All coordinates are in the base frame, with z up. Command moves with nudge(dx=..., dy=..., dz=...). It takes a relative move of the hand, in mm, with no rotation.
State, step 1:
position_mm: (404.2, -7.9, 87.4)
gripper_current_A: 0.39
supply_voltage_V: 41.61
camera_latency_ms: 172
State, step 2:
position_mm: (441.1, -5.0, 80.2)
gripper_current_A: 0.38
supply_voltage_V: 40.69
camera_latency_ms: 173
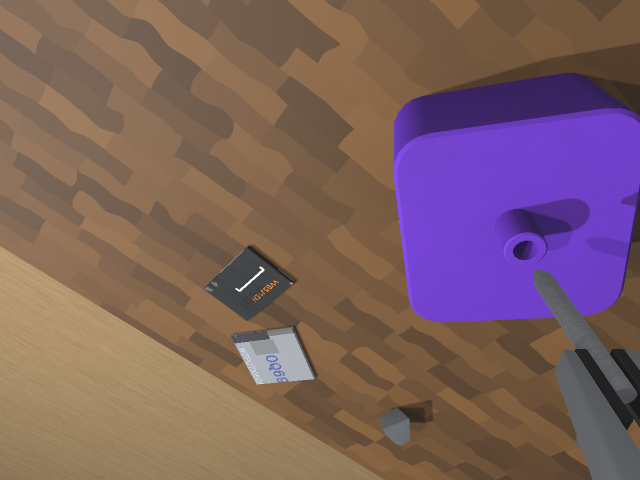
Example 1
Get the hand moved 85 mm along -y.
nudge(dx=0.0, dy=-85.0, dz=0.0)
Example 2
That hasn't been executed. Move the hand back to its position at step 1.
nudge(dx=-36.9, dy=-2.9, dz=7.2)
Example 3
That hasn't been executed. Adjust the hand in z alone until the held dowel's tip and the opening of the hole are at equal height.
nudge(dx=0.0, dy=0.0, dz=-10.7)
